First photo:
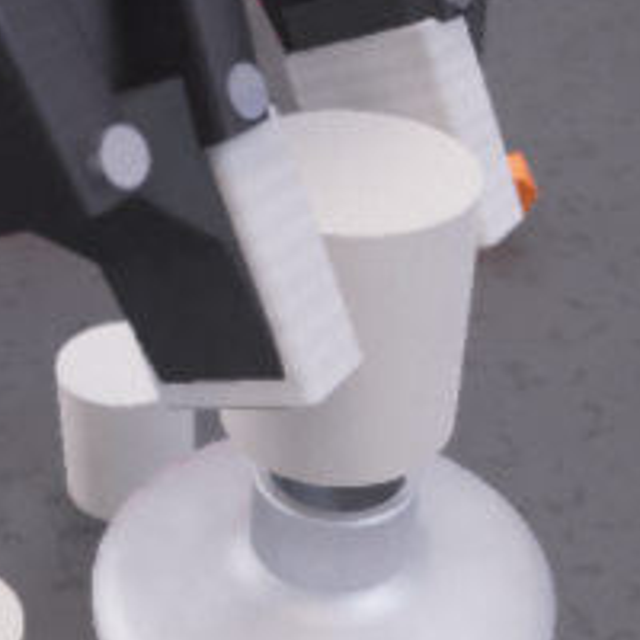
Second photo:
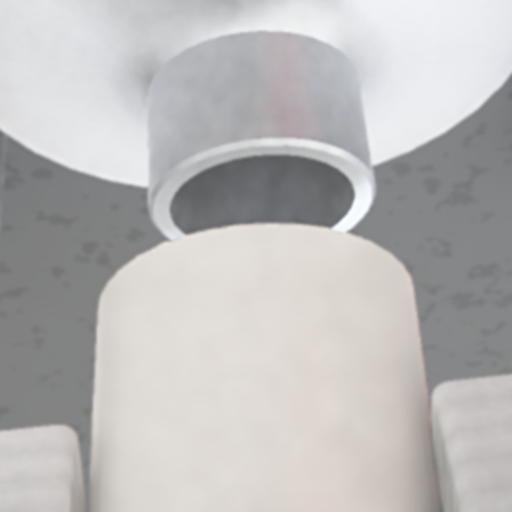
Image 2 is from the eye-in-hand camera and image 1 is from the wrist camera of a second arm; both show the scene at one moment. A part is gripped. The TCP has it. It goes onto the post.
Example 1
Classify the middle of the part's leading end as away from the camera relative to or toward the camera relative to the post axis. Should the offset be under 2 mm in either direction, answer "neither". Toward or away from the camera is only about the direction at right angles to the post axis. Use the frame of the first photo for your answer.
neither

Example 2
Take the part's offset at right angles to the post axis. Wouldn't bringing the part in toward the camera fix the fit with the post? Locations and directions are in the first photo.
No

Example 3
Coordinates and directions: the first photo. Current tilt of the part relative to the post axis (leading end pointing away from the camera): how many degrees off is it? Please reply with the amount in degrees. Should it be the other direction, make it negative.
1
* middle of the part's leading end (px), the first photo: (337, 408)
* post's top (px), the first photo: (337, 464)
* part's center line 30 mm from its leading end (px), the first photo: (348, 169)
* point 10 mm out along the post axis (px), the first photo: (343, 397)
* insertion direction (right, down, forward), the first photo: [-0.02, 0.75, 0.66]
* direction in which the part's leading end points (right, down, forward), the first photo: [0.01, 0.74, 0.67]
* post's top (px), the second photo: (263, 204)
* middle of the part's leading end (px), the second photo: (257, 303)
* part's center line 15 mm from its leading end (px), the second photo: (265, 493)
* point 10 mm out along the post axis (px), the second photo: (271, 313)
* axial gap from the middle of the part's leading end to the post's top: 9.0 mm
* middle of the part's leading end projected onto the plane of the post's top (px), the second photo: (250, 205)
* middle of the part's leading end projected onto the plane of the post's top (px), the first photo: (331, 469)
